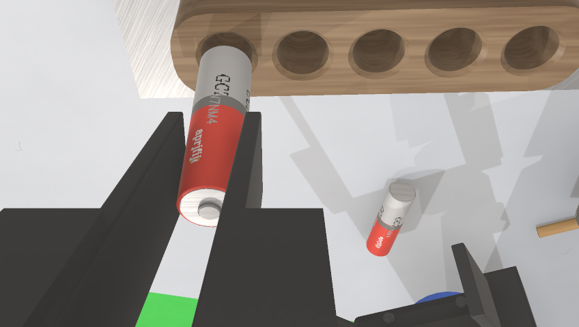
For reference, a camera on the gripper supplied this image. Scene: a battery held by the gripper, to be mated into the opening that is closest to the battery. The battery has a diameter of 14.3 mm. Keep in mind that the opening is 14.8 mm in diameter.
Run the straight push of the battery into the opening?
Yes. It's lined up and straight, so slide it straight in.

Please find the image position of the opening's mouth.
(226, 57)

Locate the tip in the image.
(226, 66)

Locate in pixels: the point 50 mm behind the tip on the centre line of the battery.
(209, 208)

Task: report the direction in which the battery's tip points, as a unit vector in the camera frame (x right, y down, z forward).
[-0.01, -0.73, 0.68]

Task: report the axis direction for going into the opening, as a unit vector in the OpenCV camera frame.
[0.00, -0.73, 0.68]

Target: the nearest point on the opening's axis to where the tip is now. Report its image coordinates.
(225, 66)

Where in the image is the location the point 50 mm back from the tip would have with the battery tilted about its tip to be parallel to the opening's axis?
(208, 208)

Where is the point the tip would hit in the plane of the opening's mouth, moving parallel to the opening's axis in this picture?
(227, 57)
